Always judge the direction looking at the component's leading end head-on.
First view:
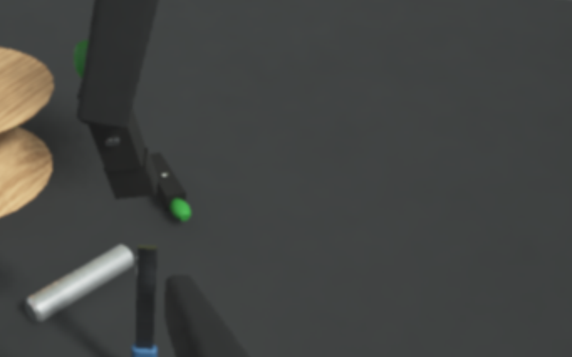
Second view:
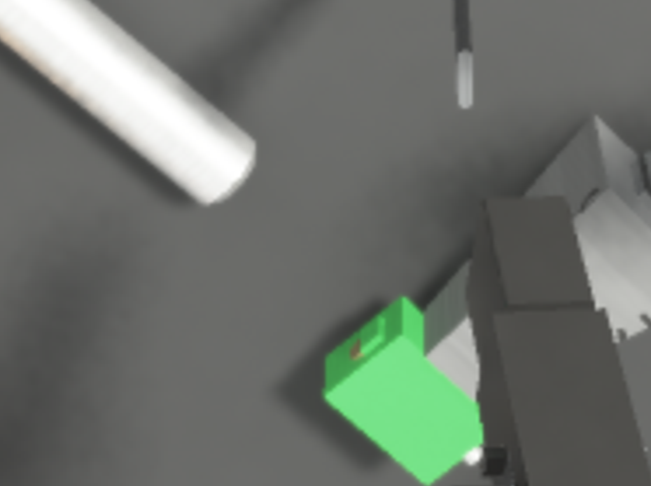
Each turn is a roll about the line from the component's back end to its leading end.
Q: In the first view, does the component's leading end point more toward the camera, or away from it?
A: away
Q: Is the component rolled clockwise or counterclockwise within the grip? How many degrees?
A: counterclockwise, 9.2 deg
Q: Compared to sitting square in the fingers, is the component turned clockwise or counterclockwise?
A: counterclockwise
